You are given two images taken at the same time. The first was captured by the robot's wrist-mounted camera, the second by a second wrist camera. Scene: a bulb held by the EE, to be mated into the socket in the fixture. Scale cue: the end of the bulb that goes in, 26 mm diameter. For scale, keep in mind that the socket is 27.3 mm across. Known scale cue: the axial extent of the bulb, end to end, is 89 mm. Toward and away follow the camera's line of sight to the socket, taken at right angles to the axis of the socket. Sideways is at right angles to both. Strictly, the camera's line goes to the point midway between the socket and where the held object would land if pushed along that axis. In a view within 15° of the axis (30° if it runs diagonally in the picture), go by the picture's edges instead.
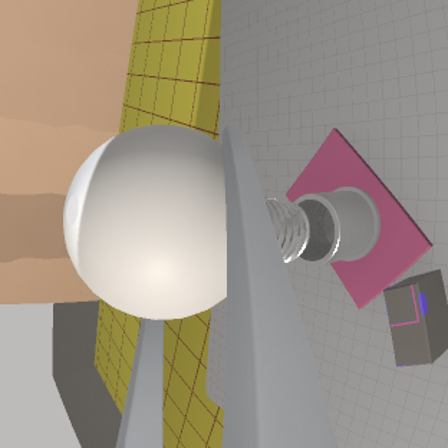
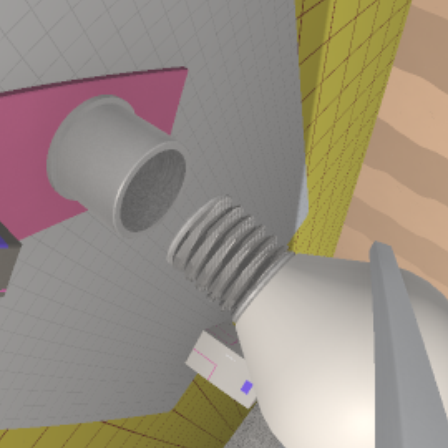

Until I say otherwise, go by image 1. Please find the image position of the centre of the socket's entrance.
x=310, y=230

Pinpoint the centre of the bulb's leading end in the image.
x=285, y=232

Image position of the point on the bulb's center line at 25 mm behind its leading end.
x=242, y=229

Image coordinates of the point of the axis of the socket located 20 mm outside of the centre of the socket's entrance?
x=277, y=235

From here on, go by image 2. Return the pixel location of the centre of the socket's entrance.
x=154, y=191

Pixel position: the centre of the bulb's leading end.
x=197, y=227

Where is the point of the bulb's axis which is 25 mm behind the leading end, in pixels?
x=264, y=287

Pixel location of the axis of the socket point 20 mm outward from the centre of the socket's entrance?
x=206, y=227

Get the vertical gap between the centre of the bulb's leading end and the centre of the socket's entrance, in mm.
17 mm

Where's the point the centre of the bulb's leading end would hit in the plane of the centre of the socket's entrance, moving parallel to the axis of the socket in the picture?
x=153, y=197

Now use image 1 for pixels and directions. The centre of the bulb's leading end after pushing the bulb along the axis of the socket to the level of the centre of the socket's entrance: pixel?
x=312, y=227

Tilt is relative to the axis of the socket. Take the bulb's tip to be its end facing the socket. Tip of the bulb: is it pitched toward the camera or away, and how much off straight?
Away, 9°

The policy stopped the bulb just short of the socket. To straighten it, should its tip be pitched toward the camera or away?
Its tip should be pitched toward the camera.

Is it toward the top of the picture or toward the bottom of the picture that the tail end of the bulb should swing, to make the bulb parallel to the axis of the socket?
Down

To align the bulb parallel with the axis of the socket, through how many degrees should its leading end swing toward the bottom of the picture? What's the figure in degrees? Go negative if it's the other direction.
-7

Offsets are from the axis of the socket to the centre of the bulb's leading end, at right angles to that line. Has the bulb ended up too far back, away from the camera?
No

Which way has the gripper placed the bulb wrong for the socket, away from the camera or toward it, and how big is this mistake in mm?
Toward the camera, 2 mm.
